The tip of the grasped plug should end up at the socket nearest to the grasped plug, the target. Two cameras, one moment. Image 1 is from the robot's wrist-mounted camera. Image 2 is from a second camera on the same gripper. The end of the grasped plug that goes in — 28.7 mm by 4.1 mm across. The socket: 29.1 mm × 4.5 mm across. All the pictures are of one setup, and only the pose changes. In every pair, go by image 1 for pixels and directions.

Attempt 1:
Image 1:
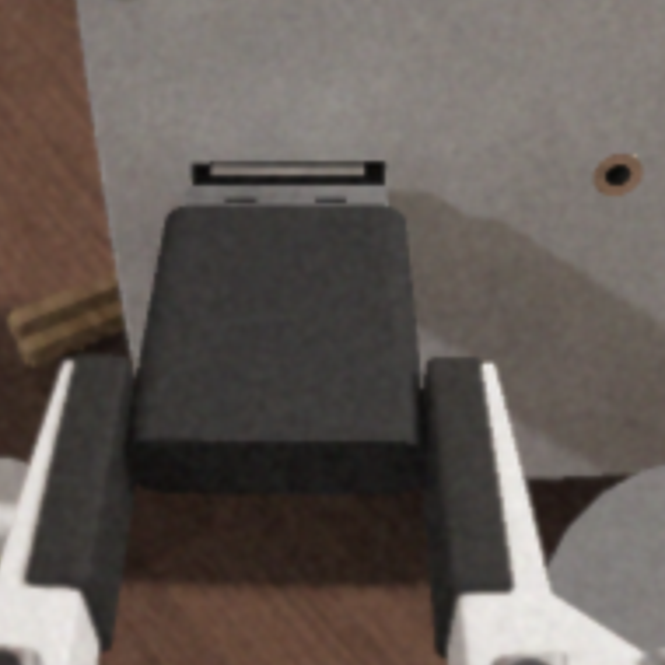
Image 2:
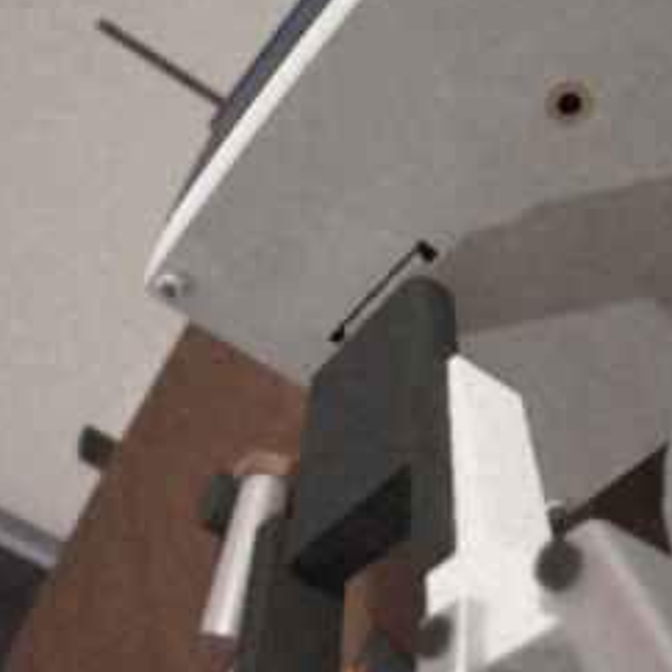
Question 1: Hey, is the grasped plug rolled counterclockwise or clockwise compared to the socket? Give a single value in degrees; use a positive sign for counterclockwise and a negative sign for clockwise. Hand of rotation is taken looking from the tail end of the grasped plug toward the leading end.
0
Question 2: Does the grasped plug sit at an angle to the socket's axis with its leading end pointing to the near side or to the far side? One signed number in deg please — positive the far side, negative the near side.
0
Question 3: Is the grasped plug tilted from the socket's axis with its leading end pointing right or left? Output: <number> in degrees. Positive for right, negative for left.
0
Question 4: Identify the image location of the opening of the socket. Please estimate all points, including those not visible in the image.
[288, 174]
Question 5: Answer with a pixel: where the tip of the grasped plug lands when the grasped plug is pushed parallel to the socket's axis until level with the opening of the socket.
[288, 174]
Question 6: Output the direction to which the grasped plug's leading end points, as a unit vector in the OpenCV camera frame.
[0.00, -0.61, 0.80]

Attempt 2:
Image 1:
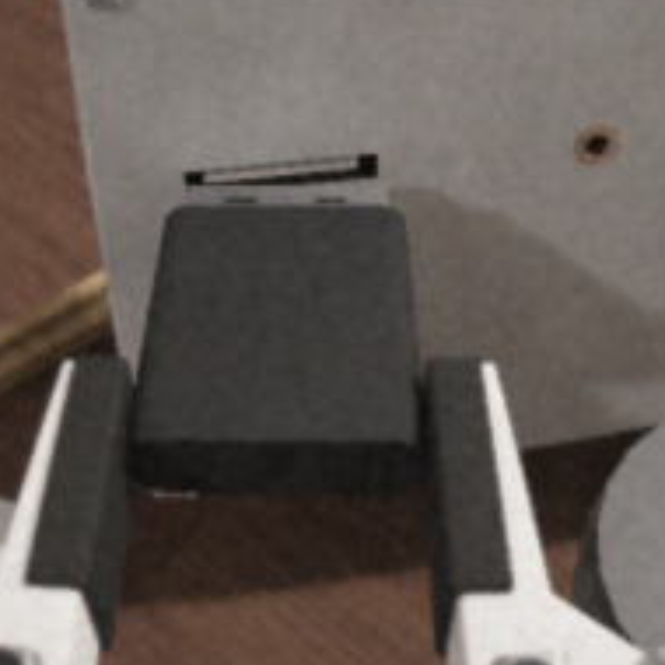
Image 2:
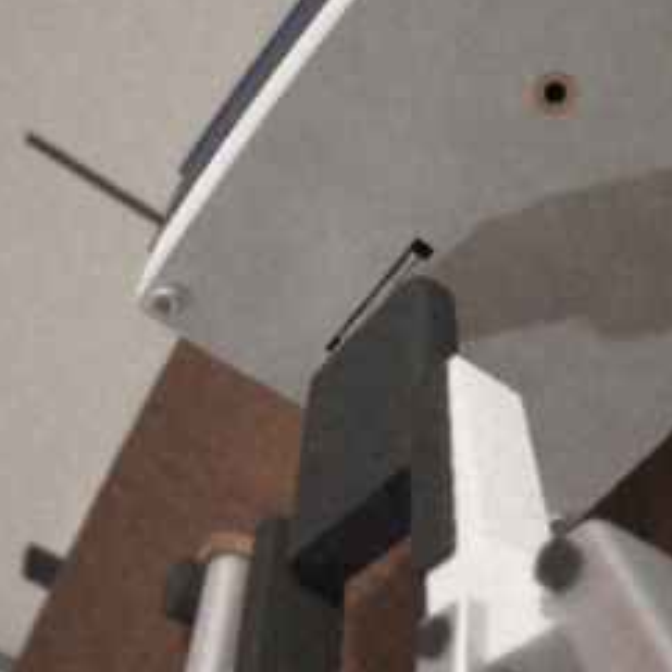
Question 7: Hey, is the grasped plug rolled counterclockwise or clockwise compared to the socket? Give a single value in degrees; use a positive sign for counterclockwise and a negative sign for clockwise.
0
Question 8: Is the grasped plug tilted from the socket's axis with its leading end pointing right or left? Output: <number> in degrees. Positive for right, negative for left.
9
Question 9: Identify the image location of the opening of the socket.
[282, 174]
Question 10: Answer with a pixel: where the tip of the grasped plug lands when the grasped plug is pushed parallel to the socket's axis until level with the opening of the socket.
[282, 174]
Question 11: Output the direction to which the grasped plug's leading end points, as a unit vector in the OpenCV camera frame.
[0.00, -0.61, 0.80]
